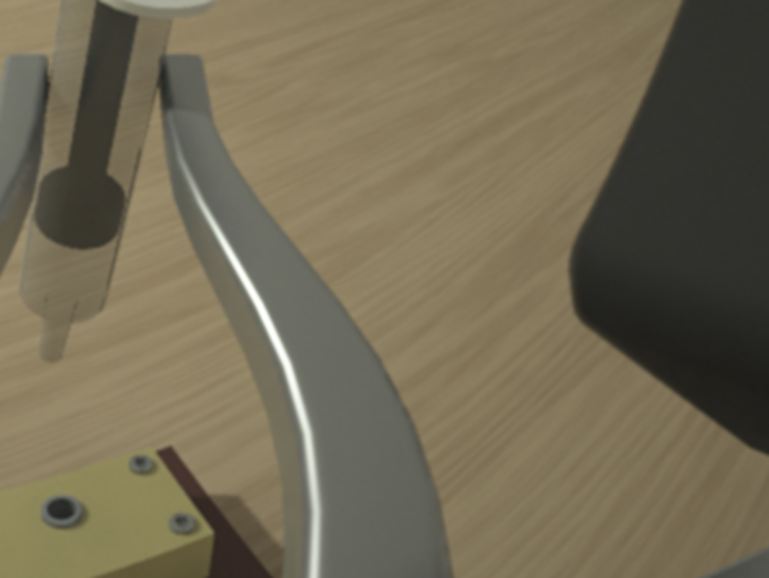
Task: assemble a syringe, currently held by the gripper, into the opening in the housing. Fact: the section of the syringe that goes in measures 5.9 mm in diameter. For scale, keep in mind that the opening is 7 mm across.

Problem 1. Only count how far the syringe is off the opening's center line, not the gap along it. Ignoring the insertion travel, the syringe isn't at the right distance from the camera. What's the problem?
It's too far from the camera.
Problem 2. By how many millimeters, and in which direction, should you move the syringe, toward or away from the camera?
1 mm toward the camera
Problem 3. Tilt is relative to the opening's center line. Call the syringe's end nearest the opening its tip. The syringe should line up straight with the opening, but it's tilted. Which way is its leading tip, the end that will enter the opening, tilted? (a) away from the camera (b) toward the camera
a
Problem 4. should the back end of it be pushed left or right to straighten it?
left
